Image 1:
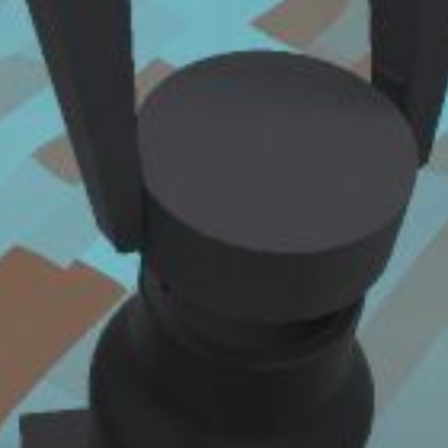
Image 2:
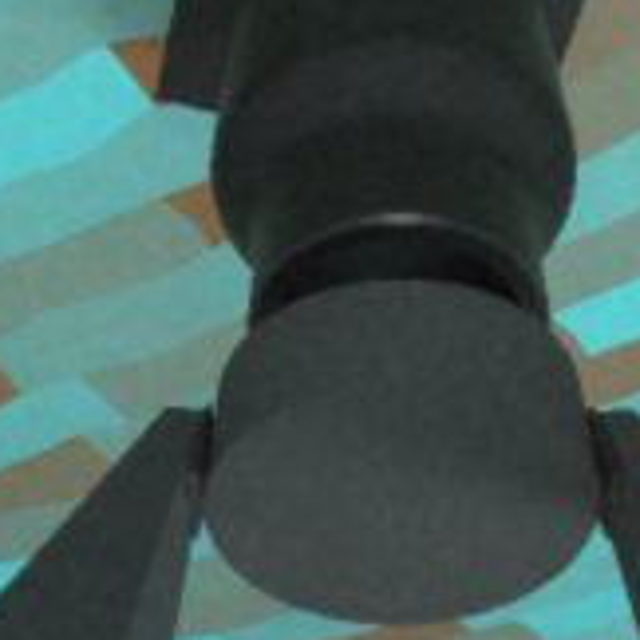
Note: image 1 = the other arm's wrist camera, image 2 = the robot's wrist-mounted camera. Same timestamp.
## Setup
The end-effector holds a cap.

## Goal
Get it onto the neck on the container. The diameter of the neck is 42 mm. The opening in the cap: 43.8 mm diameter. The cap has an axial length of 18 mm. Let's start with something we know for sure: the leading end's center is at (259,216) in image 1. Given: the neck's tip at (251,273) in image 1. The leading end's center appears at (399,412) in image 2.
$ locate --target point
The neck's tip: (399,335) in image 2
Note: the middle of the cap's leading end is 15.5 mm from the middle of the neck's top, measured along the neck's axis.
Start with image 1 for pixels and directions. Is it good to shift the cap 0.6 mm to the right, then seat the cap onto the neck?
Yes. It's already straight, so go ahead.
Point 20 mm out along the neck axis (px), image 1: (265,201)
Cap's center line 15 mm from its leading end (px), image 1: (270,157)
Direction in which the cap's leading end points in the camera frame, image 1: [0.02, 0.63, 0.77]
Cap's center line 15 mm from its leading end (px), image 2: (402,499)
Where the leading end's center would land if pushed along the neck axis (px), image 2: (396,332)
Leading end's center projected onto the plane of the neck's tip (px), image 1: (248,272)
